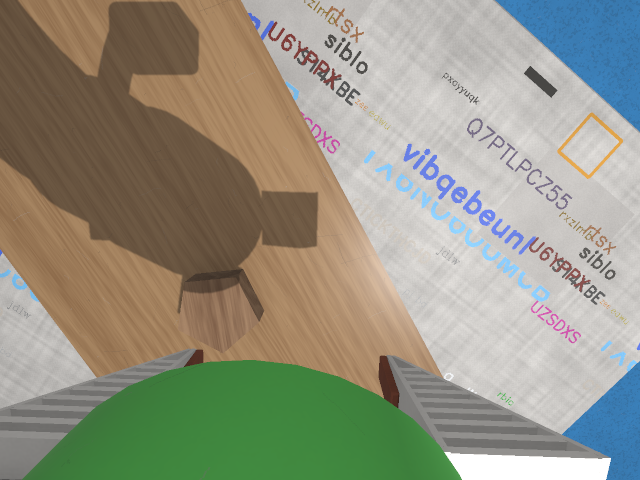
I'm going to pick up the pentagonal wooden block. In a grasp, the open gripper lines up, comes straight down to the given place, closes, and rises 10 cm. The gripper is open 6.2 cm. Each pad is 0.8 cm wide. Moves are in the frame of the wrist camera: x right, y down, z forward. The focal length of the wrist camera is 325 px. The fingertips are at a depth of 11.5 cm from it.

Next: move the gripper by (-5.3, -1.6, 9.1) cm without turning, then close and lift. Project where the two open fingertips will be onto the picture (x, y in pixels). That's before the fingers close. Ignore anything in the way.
(170, 282) and (268, 285)

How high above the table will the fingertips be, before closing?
0.8 cm

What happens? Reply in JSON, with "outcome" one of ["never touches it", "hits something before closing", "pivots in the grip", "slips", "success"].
{"outcome": "success"}

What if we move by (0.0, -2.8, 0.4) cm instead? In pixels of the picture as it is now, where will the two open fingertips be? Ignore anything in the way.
(208, 279) and (376, 284)

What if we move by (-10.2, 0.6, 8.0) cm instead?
(83, 320) and (185, 323)

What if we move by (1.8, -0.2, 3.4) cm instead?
(269, 328) and (404, 333)

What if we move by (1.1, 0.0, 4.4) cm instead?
(258, 327) and (384, 331)

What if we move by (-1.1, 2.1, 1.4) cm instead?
(188, 399) and (343, 404)

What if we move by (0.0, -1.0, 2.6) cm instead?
(225, 315) and (367, 320)

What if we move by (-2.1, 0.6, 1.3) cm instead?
(162, 361) and (318, 367)
